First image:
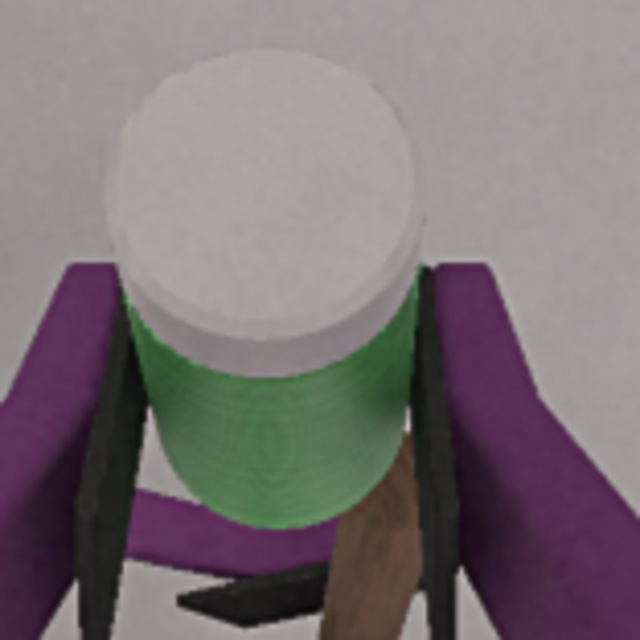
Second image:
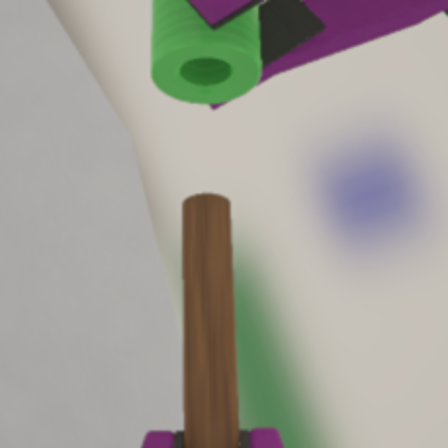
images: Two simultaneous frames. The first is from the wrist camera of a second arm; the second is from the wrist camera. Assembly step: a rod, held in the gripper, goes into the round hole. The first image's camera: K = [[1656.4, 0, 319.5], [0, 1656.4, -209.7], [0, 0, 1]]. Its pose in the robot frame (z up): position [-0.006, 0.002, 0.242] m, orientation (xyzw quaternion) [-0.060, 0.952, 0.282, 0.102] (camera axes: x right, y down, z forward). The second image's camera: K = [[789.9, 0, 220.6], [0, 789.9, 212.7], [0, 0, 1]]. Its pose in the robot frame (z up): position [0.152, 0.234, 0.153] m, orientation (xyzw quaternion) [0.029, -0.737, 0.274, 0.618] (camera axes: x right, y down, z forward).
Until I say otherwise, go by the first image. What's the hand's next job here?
Swing the rod's back end 3 degrees right, pivoting on its tip. Move the rod 11 mm left and 1 mm closer to the camera. Then guide it straight in.
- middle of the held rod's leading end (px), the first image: [396, 480]
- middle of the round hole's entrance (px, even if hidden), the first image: [281, 396]
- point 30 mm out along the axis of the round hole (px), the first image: [289, 501]
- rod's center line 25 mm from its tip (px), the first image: [378, 553]
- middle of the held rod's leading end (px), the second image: [206, 204]
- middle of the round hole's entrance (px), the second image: [205, 76]
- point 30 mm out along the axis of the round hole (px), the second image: [208, 204]
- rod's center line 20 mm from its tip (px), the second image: [208, 291]
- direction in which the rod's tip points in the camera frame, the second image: [-0.03, -0.89, 0.45]
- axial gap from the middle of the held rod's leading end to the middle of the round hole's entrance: 25 mm
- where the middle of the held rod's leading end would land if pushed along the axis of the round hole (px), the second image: [204, 104]
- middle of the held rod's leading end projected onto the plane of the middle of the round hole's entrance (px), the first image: [403, 390]
